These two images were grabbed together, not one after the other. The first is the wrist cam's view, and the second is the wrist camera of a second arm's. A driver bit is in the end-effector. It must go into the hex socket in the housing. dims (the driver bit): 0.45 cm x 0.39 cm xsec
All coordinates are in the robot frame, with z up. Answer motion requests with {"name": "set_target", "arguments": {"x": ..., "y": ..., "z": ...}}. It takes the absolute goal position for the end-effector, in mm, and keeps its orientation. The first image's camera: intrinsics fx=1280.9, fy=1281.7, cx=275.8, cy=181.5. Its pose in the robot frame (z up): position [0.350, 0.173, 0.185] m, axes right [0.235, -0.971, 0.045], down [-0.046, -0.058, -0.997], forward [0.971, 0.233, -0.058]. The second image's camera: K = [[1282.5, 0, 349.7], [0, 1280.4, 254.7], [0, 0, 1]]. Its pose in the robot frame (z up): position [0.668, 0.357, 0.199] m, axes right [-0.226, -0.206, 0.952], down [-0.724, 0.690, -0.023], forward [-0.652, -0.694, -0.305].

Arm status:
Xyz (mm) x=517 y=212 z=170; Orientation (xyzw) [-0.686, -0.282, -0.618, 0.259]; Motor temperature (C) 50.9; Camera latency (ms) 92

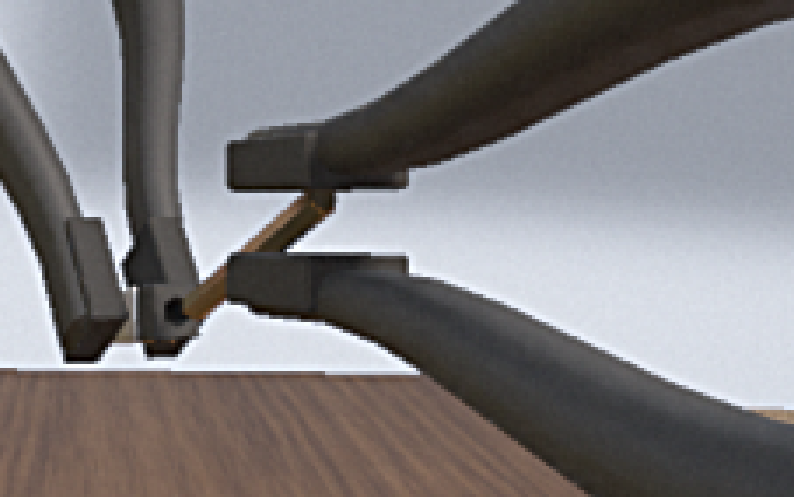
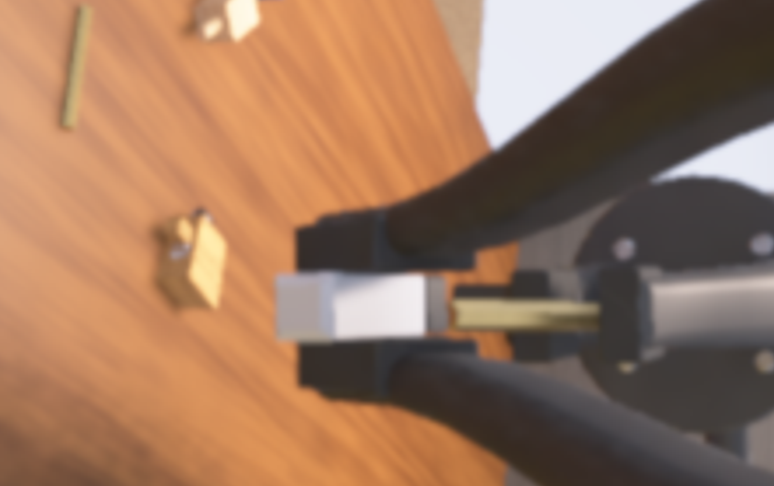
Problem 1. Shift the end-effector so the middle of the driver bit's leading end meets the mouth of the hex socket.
{"name": "set_target", "arguments": {"x": 524, "y": 217, "z": 168}}
